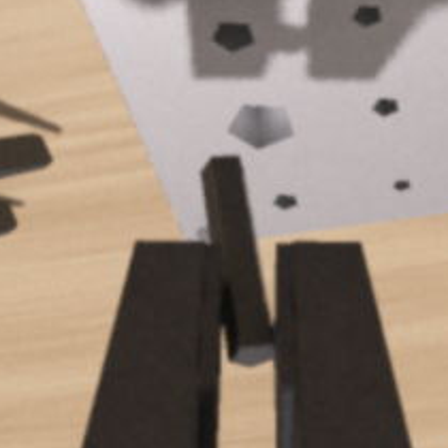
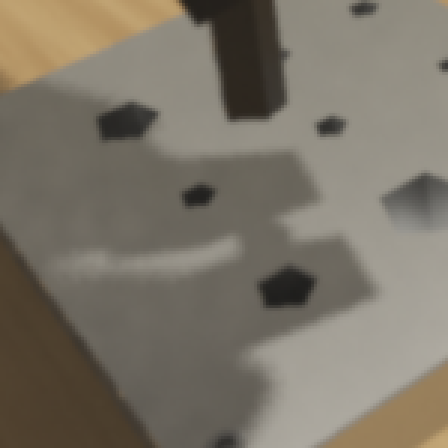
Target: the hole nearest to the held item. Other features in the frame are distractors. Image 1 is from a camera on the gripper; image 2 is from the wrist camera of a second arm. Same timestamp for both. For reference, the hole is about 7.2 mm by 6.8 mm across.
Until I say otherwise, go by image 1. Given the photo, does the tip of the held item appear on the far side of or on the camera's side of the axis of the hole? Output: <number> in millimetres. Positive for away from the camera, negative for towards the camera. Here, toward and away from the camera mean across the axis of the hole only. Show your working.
Image 1: leading end at [223, 165], hole at [233, 38]
Image 2: leading end at [253, 109], hole at [286, 286]
Let g be the gap along the axis, d the offset away from image 1's camera, and s the offset to the right in image 1
s ≈ -1.0 mm
In image 1 it looks 18.7 mm out along the axis: 0.67 g + 0.74 d = 18.7
In image 2 it looks 1.4 mm across the axis (right is positive): 0.99 d - 0.12 s = 1.4
Solving: g = 26.5 mm, d = 1.3 mm
Answer: 1.3

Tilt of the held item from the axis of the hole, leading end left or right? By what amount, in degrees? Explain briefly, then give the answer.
Leading end at [223, 165]
20 mm back along its center line: [243, 287]
If it were straight, that would be at [219, 279]
The difference has a component of 23.8 px right
At about 7.46 px/mm, that's 23.8 / 7.46 = 3.2 mm
Its back end leans asin(3.2 / 20) = 9° that way, so its leading end points left
Answer: 9° left

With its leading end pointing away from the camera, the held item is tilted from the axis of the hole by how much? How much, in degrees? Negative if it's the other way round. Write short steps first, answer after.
Leading end at [223, 165]
20 mm back along its center line: [243, 287]
If it were straight, that would be at [219, 279]
The difference has a component of 10.1 px away from the camera
At about 4.36 px/mm, that's 10.1 / 4.36 = 2.3 mm
Its back end leans asin(2.3 / 20) = 7° that way, so its leading end points towards the camera
Answer: -7

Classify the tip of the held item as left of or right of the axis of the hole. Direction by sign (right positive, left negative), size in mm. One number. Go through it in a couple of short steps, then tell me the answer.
Leading end at [223, 165], hole at [233, 38]
Gap along the axis ≈ 26.5 mm
Pushed straight in, it lands at [226, 43]
Its miss has a component of 6.2 px left
Scale that way ≈ 6.08 px/mm
Offset = 6.2 / 6.08 = 1.0 mm
Answer: -1.0
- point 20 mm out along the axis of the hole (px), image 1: [230, 127]
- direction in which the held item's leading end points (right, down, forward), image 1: [-0.15, -0.75, 0.64]
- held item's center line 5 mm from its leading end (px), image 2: [246, 62]
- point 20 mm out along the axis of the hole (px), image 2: [251, 157]
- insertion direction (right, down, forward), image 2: [0.08, 0.67, 0.73]
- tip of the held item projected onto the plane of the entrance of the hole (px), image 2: [298, 288]

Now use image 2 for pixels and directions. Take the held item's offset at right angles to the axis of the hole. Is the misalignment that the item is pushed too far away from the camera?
No

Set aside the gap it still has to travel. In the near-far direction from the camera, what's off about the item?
It's too near the camera.
